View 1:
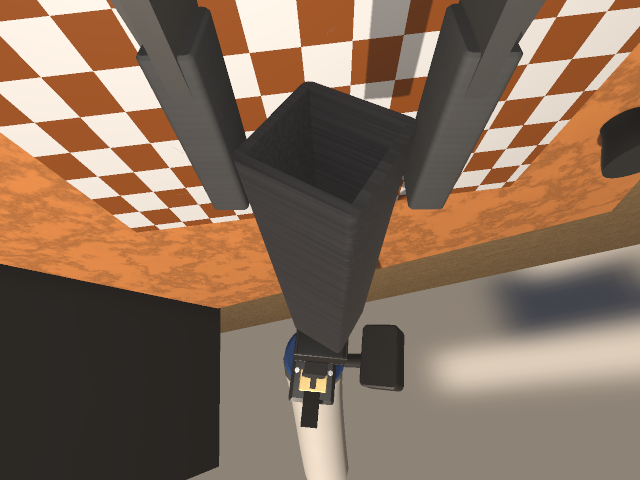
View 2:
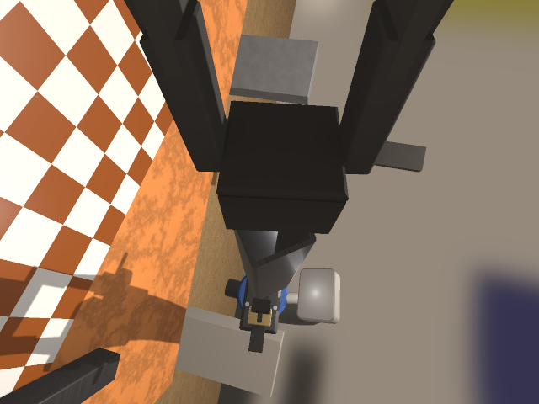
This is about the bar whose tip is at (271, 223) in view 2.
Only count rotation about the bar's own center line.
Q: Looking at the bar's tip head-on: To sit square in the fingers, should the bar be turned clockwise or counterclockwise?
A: Clockwise
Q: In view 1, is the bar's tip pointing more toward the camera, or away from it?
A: Away
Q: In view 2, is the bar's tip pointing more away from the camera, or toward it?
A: Toward
